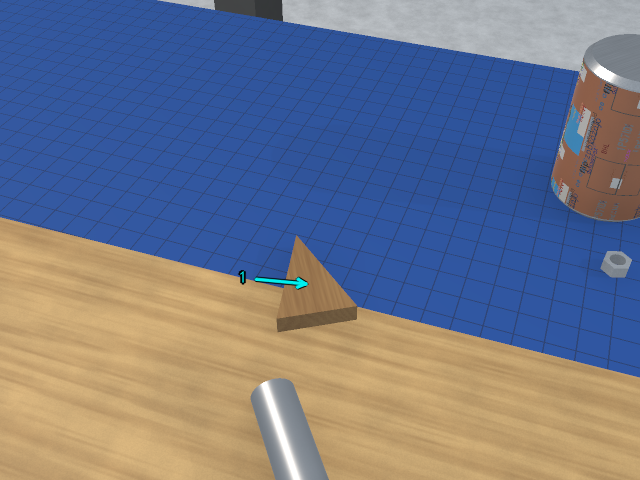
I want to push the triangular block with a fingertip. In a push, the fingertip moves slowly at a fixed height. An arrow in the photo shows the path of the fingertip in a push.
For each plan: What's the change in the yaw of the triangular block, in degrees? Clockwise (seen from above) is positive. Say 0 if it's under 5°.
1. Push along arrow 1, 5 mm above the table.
28
